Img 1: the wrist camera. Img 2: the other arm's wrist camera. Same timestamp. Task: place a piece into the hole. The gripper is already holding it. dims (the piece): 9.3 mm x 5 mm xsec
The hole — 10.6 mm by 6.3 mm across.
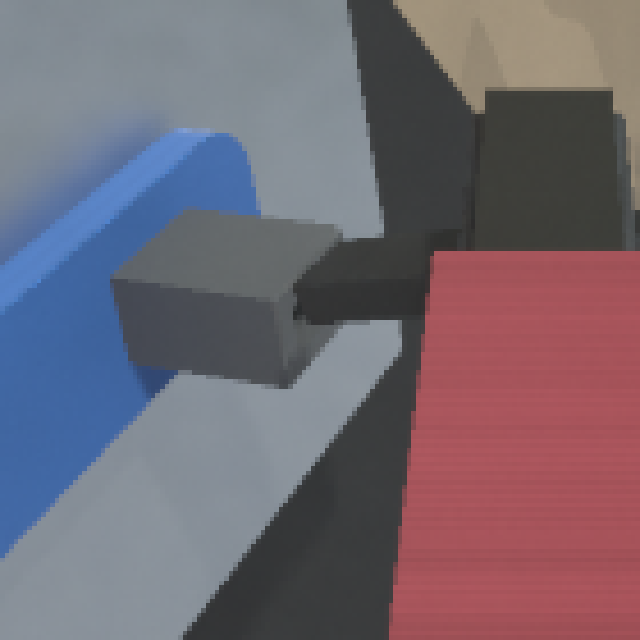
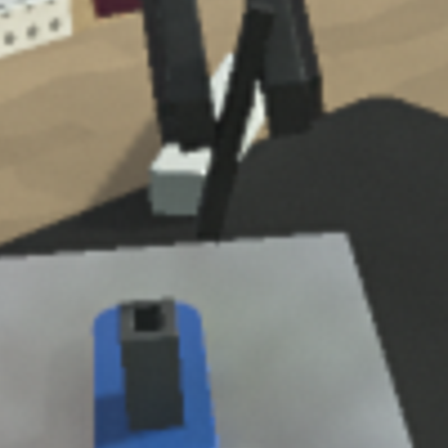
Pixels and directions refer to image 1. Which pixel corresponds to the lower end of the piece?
x=326, y=281

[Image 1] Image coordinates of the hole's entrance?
x=318, y=306

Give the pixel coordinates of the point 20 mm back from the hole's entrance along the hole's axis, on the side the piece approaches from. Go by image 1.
x=471, y=327

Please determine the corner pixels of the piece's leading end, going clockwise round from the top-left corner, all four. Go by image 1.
x=290, y=285, x=342, y=238, x=360, y=278, x=309, y=326

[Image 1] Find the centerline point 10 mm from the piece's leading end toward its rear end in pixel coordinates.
x=398, y=275

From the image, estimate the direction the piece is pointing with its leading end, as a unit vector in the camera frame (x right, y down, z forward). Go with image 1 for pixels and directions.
[-0.81, 0.16, 0.56]

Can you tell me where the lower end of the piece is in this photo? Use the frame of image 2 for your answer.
x=206, y=234

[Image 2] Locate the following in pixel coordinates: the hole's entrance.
x=147, y=318

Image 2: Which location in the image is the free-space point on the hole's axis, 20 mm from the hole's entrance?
x=140, y=231

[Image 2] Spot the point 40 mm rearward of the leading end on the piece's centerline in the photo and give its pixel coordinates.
x=251, y=45

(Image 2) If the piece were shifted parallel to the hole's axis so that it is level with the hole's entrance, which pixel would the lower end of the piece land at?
x=209, y=281

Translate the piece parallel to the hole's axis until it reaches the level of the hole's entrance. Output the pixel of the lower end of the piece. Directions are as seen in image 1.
x=234, y=269

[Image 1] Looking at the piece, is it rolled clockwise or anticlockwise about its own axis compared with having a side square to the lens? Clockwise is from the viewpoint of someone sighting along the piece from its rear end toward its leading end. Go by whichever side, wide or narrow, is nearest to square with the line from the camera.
Anticlockwise

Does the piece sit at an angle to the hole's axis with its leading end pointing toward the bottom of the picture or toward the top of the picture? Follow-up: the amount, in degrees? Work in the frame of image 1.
Down, 9 deg

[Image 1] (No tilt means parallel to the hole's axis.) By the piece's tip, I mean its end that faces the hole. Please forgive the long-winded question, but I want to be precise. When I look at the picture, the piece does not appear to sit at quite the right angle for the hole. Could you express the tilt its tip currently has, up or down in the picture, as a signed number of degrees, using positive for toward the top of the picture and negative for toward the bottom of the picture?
-9°

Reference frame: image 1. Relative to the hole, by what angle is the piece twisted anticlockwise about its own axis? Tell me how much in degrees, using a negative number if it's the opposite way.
0

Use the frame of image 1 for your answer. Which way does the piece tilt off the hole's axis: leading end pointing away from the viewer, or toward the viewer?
Away

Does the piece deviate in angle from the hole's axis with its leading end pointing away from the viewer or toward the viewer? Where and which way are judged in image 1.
Away

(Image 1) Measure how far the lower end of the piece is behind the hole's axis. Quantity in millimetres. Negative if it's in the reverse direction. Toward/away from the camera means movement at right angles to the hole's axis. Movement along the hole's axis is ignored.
-19.5

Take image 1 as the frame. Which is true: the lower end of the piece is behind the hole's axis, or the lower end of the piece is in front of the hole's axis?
In front

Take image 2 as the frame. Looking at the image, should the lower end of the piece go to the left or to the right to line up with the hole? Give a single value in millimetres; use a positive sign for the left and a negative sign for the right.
13.5

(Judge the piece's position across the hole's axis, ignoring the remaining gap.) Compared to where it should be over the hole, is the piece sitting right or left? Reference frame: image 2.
right
